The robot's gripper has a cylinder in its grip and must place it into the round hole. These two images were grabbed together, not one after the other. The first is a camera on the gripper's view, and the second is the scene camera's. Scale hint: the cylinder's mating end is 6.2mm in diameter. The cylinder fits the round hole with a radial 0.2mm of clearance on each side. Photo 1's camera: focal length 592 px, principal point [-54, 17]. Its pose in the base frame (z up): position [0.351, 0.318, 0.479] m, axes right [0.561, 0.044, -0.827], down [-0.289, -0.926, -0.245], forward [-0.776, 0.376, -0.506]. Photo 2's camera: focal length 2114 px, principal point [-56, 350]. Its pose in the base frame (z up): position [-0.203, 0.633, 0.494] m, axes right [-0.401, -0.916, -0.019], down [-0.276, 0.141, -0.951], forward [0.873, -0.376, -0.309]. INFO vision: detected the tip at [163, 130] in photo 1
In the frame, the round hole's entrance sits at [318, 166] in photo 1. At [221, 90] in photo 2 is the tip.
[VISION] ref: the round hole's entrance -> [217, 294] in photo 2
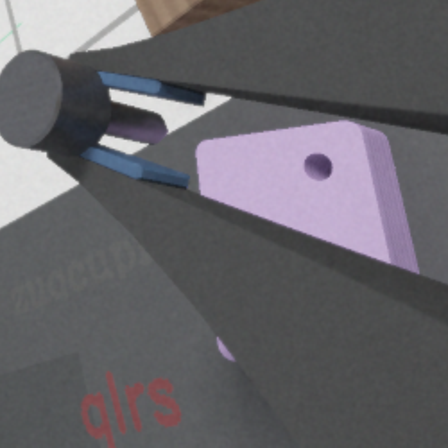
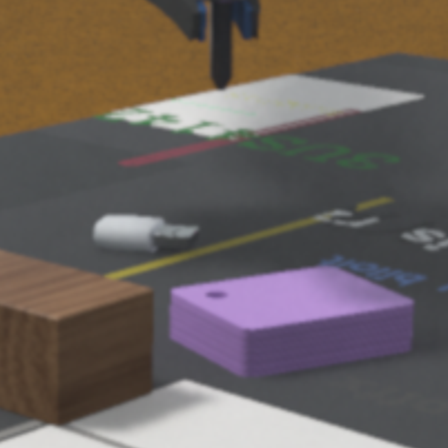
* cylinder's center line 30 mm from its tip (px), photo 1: [51, 104]
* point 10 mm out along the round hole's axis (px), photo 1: [295, 161]
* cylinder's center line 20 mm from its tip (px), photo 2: [221, 15]
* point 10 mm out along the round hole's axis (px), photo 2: [217, 260]
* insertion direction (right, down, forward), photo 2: [0.02, 0.95, 0.31]
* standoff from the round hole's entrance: 57.4 mm
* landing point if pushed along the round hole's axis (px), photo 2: [216, 294]
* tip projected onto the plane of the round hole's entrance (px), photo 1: [318, 166]

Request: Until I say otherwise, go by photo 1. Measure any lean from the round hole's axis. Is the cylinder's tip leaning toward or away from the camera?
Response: It's leaning away from the camera.

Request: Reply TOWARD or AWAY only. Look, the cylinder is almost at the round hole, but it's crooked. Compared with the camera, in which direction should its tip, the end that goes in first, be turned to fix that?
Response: TOWARD
